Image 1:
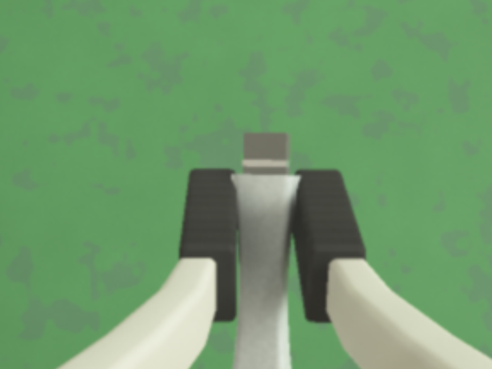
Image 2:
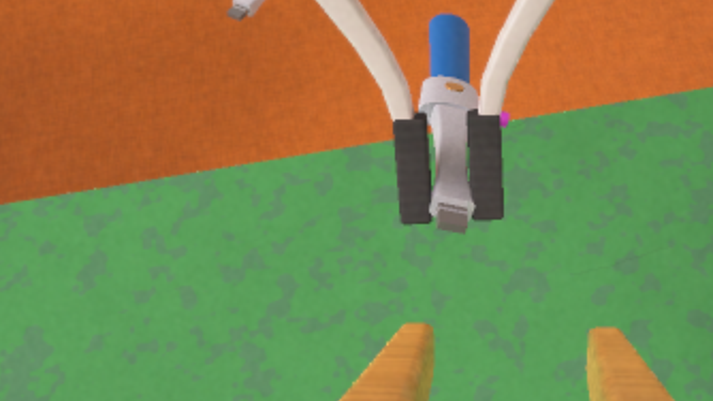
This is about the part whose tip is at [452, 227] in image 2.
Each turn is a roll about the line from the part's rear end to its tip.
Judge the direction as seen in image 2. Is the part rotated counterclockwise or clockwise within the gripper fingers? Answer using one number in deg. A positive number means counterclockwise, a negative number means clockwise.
-18
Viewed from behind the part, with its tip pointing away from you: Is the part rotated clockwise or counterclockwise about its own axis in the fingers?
Counterclockwise
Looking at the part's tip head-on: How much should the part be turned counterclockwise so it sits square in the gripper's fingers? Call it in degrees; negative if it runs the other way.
+18
